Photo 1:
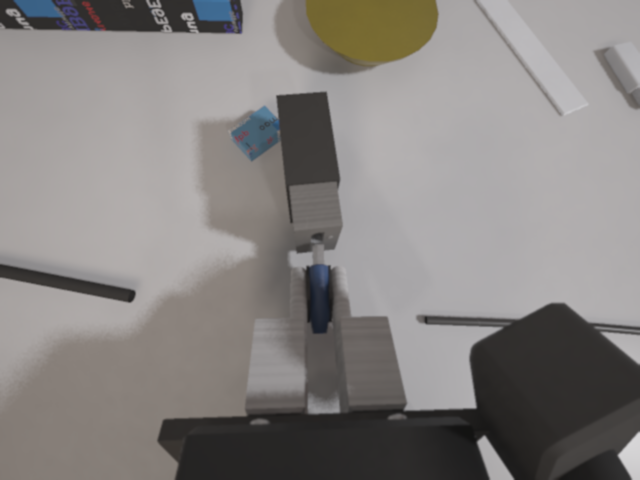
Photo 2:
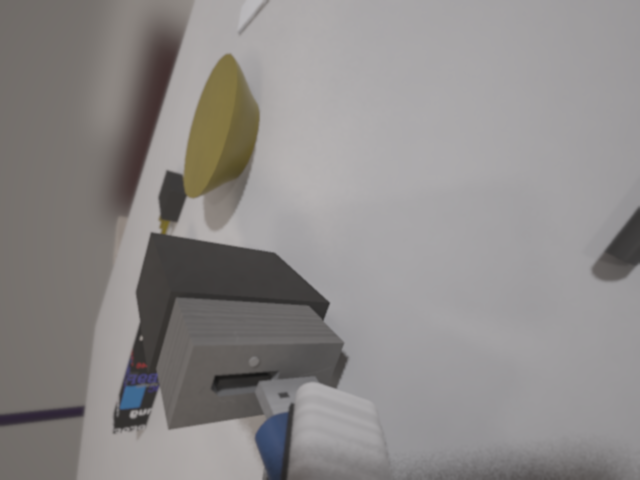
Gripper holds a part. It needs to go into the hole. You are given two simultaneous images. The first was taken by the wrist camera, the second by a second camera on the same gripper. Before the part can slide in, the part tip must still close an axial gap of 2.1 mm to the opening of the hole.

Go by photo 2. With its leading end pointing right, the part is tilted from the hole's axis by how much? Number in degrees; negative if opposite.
+4
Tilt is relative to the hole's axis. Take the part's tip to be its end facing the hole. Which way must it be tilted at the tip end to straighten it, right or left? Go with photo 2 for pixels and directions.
left
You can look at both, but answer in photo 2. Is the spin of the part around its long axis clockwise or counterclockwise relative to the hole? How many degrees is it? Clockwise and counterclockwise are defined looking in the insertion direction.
0°
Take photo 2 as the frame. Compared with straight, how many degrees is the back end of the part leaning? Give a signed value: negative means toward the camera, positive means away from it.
+5°
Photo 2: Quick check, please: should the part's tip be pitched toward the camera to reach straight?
No
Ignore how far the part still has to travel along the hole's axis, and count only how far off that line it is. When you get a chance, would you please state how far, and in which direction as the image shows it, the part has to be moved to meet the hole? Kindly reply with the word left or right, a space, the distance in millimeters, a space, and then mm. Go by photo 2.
left 6 mm
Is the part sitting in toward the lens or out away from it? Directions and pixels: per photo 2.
out
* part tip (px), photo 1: (317, 248)
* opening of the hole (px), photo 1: (317, 238)
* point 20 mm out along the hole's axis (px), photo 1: (323, 286)
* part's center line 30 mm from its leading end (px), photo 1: (319, 319)
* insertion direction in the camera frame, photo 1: [-0.12, -0.95, 0.27]
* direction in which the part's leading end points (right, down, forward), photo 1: [-0.02, -0.96, 0.28]
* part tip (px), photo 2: (284, 385)
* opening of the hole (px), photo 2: (246, 383)
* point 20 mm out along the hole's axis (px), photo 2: (288, 468)
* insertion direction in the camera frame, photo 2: [-0.51, -0.34, 0.79]
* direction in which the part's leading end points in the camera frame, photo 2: [-0.48, -0.43, 0.77]
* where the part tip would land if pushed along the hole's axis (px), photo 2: (280, 379)
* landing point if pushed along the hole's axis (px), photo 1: (317, 243)
